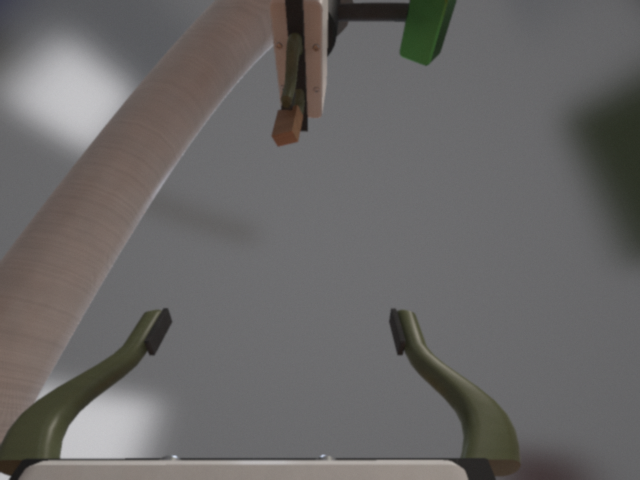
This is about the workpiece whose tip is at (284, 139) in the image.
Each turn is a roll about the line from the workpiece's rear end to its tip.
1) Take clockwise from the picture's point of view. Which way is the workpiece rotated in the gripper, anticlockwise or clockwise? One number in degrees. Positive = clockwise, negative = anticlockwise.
-21
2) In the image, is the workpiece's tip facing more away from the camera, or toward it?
toward
